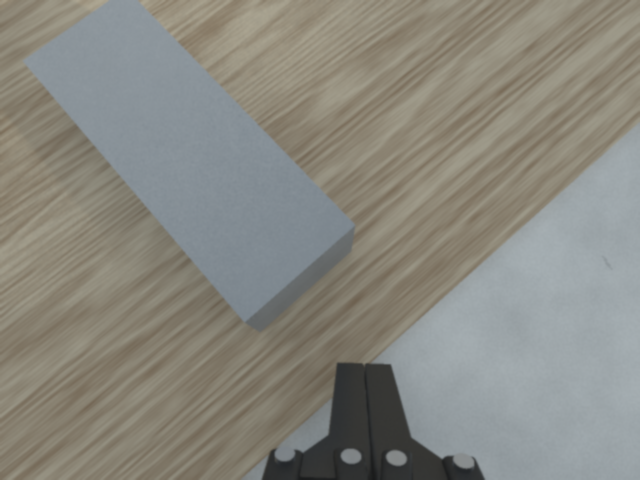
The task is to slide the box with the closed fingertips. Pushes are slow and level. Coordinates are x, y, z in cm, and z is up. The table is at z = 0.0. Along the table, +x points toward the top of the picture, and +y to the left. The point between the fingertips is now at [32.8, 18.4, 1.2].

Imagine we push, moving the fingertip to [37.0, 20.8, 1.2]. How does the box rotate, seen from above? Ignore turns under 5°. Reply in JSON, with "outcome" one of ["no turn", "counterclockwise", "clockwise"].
{"outcome": "no turn"}

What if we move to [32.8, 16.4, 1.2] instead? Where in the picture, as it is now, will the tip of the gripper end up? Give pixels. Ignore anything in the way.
[423, 393]

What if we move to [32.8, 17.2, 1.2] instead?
[398, 393]

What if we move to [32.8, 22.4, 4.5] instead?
[212, 397]

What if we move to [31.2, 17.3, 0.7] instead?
[396, 446]

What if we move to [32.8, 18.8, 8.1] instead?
[360, 404]
